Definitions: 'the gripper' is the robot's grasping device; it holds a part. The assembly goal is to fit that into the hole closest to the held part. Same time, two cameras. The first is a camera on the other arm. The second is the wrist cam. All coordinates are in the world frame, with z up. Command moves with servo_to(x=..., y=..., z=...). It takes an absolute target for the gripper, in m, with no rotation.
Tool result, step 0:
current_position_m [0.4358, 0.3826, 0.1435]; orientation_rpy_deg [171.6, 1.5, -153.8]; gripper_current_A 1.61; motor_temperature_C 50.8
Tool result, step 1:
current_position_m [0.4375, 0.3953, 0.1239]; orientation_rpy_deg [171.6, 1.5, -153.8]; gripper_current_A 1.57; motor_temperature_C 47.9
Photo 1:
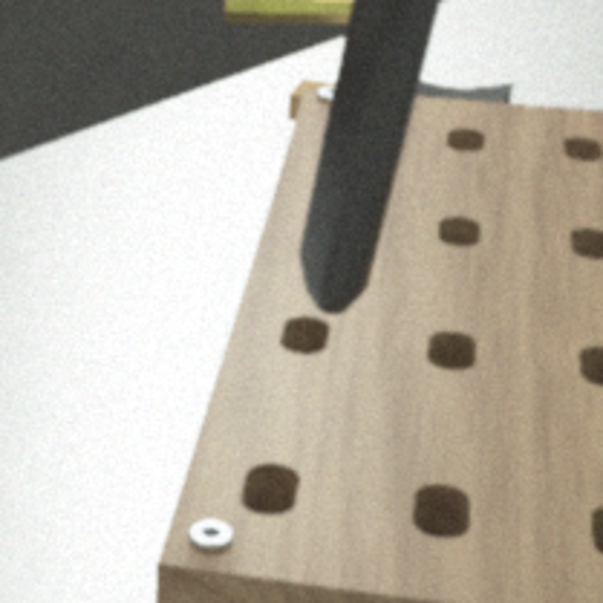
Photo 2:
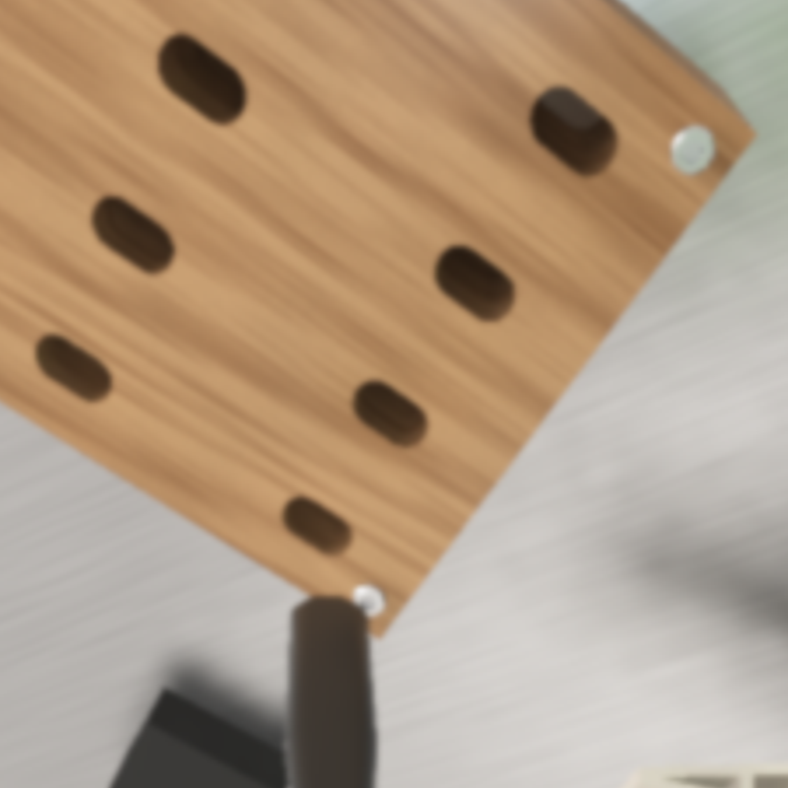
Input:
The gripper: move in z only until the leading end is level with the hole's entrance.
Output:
servo_to(x=0.4375, y=0.3953, z=0.0953)
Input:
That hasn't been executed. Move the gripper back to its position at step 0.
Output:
servo_to(x=0.4358, y=0.3826, z=0.1435)
